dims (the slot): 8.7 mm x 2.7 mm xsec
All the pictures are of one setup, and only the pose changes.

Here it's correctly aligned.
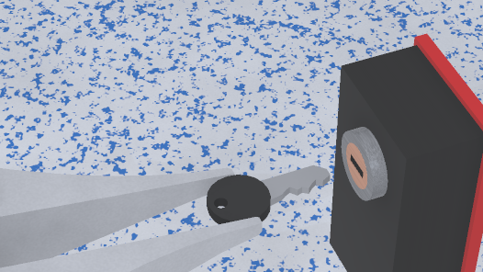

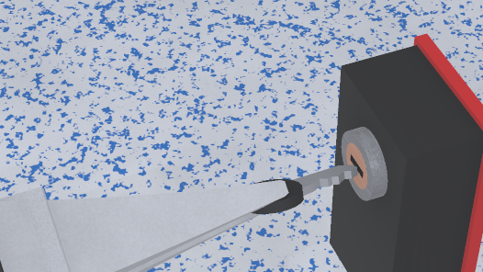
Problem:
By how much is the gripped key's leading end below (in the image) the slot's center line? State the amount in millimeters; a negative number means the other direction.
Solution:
1.0
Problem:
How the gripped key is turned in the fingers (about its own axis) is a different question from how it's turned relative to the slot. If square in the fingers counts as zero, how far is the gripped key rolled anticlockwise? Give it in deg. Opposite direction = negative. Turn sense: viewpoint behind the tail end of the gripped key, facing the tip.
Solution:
-31
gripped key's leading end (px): [355, 169]

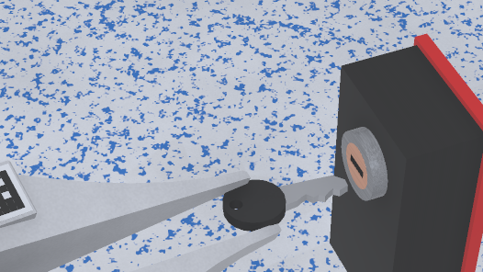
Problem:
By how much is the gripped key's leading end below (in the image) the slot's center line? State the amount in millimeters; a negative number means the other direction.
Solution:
4.6
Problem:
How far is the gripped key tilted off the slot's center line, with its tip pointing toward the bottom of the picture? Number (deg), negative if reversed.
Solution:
5
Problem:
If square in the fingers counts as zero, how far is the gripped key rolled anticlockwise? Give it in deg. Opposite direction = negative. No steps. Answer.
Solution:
24
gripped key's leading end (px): [346, 185]
